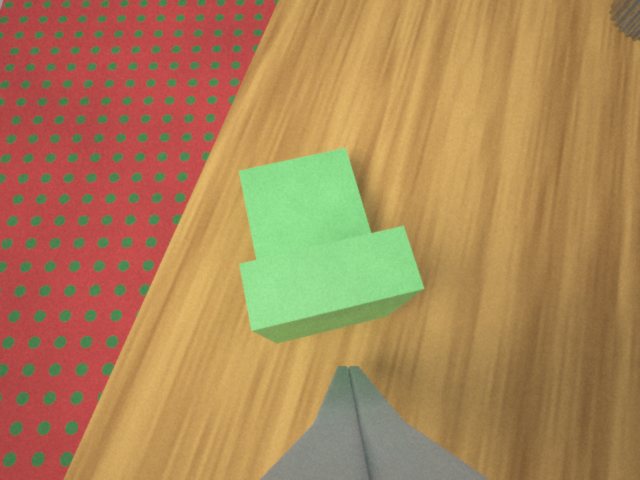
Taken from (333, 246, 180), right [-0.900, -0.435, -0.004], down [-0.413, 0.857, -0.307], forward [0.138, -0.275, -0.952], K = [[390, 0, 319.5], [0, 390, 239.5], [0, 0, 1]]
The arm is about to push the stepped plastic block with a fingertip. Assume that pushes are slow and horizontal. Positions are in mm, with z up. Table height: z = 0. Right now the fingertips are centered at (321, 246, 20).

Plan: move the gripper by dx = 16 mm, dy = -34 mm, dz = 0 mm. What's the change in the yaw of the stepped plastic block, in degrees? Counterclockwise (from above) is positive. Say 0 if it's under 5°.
10

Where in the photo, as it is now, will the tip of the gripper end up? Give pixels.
(346, 283)

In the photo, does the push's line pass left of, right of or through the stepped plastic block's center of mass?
Right of it

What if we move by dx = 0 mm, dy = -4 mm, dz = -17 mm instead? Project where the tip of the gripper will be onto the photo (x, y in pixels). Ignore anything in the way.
(349, 369)

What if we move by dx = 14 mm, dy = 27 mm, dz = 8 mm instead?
(279, 437)
